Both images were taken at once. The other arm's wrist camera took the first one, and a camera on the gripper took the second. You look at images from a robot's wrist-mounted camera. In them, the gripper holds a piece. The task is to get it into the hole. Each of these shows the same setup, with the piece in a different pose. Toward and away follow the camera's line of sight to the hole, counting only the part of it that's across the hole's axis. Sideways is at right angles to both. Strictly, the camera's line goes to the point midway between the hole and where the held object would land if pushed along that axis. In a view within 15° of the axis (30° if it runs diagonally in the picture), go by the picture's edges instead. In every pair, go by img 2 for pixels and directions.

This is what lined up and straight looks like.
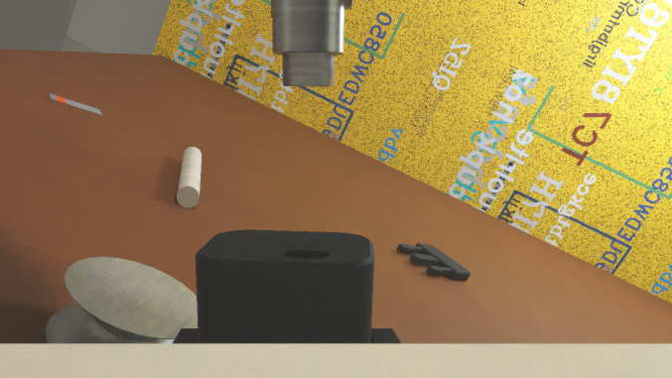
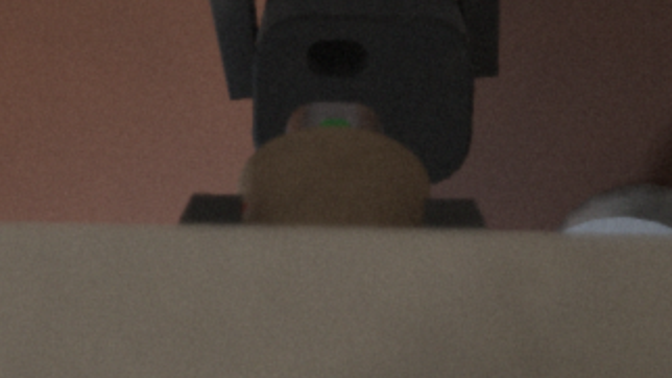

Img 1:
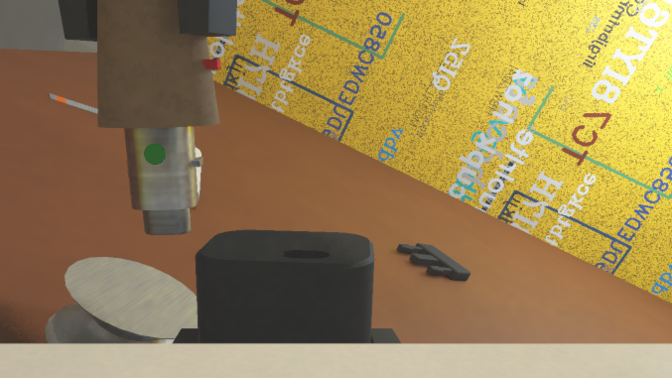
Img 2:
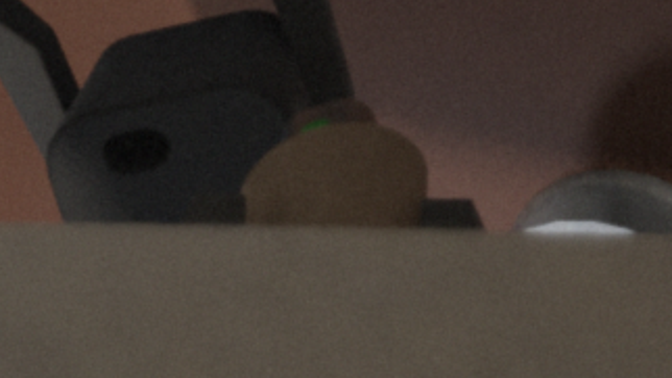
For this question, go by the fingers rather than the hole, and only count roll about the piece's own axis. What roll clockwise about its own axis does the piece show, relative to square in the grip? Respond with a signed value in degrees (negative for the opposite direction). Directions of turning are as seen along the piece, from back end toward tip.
-21
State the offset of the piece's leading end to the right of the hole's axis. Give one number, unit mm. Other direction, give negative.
+23.3
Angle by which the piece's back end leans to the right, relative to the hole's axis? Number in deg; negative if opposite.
0
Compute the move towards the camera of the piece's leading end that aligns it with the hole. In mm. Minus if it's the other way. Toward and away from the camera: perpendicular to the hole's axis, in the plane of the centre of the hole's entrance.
-10.3
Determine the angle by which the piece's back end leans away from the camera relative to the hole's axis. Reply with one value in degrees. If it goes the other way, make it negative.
-2

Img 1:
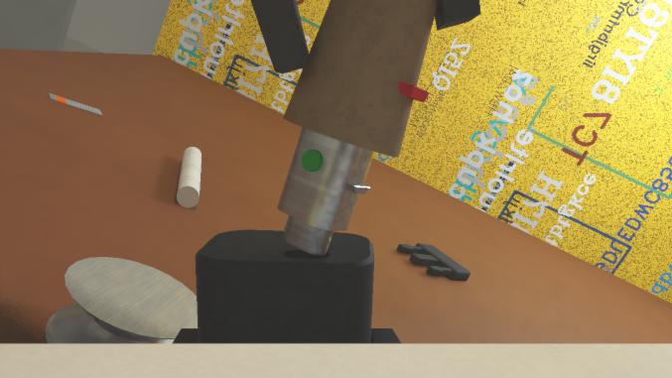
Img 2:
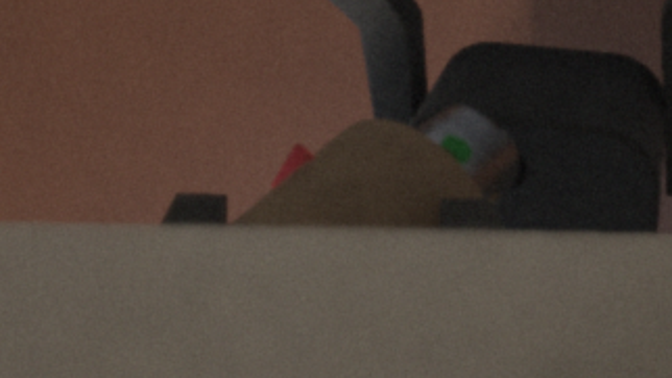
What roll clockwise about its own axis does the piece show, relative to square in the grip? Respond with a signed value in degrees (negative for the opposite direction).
+30
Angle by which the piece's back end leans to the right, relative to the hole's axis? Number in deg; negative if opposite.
-16
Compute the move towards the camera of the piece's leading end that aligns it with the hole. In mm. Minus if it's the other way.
-3.8
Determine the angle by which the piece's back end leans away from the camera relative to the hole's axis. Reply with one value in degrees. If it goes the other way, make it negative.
+6

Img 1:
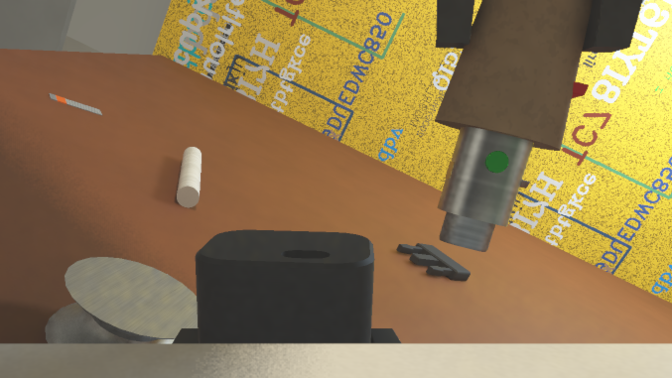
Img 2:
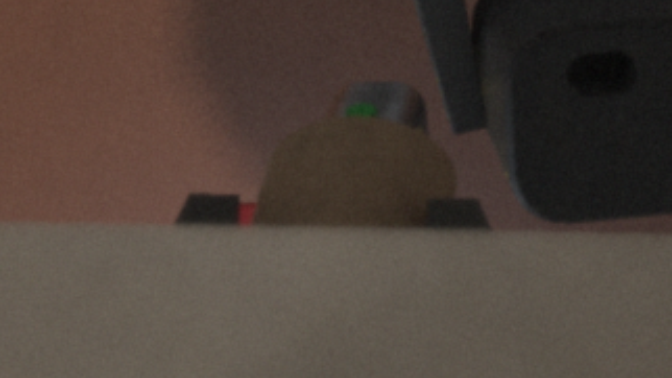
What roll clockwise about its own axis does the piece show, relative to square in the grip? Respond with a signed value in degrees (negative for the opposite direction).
-8
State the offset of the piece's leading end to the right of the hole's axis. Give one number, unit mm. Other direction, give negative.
-25.3
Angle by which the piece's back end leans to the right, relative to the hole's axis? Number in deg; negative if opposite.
-14
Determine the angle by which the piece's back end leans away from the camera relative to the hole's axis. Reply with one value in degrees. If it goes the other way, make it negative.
0

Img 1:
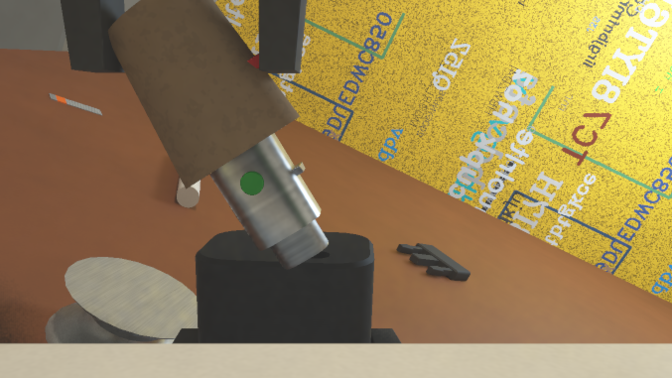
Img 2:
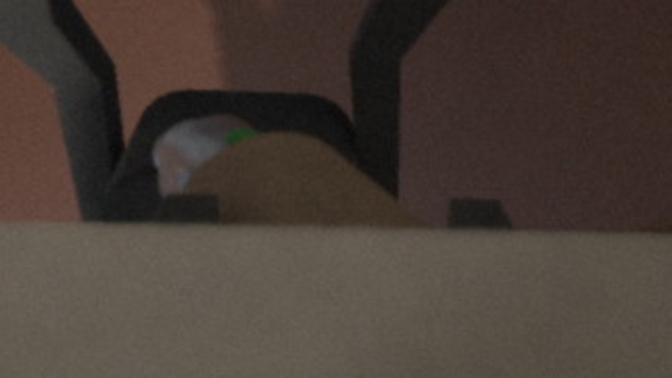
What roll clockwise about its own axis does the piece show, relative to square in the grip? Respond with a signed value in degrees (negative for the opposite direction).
0
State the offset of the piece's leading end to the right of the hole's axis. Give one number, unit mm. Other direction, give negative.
-3.7
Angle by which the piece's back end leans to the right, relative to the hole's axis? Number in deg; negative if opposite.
+31
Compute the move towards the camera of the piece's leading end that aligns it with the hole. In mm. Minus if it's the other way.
-9.6
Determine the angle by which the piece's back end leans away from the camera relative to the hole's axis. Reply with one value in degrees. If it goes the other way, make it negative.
-11
